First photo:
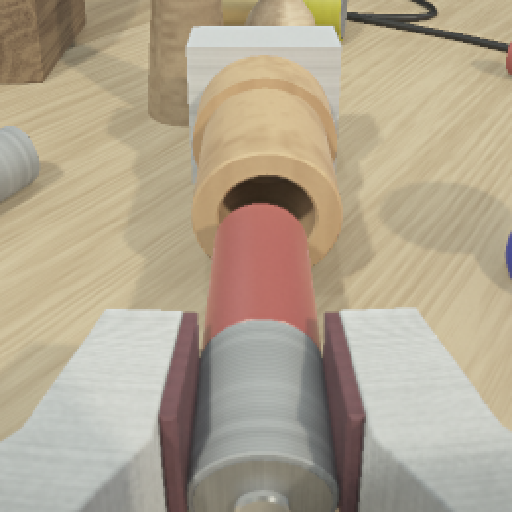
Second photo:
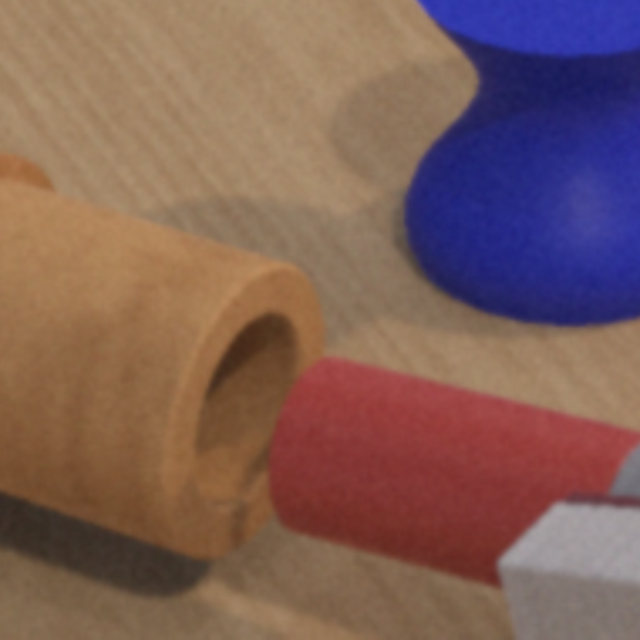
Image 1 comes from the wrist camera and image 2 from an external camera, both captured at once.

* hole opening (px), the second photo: [249, 412]
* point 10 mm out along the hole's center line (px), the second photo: [355, 447]
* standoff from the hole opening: 6.7 mm
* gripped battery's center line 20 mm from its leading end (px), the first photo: [261, 320]
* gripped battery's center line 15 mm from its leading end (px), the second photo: [475, 485]
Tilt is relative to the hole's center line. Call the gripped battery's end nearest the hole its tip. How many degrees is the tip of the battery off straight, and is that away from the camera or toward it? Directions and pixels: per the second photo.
3°, away from the camera
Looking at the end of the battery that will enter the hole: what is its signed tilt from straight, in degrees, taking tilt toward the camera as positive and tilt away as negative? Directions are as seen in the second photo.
-3°
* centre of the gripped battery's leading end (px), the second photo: [312, 443]
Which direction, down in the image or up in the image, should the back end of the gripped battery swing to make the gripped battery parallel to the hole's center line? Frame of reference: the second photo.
down
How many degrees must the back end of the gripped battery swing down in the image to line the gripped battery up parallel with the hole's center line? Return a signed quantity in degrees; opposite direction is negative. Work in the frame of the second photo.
3
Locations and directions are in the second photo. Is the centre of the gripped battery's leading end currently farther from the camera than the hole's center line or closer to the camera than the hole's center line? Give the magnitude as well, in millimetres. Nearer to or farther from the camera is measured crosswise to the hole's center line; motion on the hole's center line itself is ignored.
0.8 mm closer
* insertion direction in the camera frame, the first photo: [-0.03, -0.40, 0.92]
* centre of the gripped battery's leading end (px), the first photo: [260, 244]
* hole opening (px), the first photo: [267, 220]
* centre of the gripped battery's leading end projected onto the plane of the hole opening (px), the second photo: [242, 420]
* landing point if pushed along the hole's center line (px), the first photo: [260, 221]
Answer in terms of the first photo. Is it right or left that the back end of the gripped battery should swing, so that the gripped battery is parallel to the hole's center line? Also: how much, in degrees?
0°
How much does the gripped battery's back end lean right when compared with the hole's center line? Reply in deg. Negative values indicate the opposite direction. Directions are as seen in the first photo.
0
